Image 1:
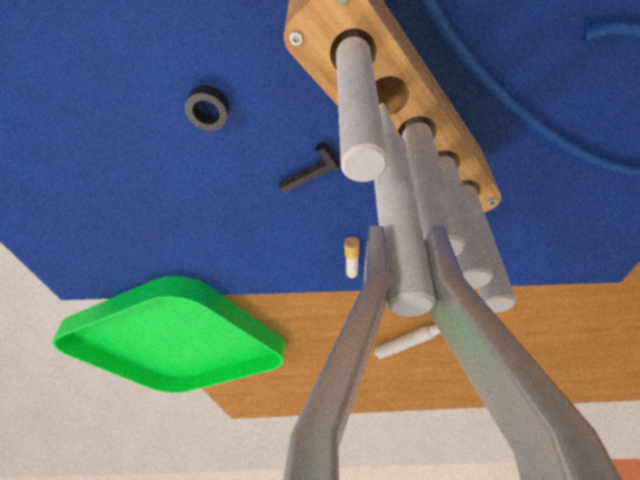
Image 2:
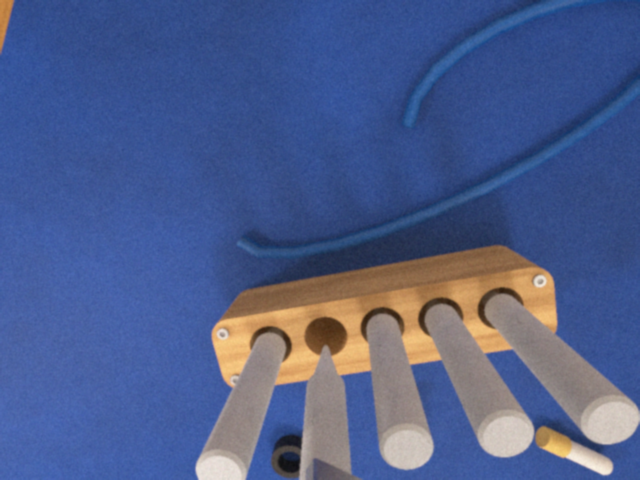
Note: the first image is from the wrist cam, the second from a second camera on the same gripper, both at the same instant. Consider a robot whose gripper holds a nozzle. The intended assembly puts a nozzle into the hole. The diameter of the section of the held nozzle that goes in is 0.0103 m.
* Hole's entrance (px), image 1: [387, 96]
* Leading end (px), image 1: [382, 105]
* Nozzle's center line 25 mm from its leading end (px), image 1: [388, 145]
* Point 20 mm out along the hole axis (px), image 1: [392, 124]
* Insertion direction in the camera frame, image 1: [0.00, -0.76, 0.64]
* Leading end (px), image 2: [325, 347]
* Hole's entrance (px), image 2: [325, 336]
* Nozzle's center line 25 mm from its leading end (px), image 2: [325, 385]
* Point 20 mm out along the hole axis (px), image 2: [322, 362]
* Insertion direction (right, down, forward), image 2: [0.05, -0.23, 0.97]
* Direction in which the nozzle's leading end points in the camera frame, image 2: [0.00, -0.26, 0.97]
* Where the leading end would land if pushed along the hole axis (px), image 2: [326, 343]
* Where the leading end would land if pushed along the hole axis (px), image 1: [381, 100]
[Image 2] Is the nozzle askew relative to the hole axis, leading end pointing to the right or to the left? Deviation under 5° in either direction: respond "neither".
neither
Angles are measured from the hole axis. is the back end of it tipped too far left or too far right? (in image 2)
right
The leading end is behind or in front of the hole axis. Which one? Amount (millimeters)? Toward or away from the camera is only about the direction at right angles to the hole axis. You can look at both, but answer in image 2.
2.7 mm behind
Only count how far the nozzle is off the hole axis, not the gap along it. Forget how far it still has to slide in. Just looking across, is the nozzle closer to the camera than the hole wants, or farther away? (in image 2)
farther away
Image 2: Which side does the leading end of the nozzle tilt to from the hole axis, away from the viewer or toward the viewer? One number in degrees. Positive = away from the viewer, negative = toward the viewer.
-1
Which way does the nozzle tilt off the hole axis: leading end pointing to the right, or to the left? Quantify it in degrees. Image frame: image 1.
1° right
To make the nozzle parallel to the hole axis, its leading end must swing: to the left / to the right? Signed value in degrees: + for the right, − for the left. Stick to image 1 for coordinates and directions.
-1
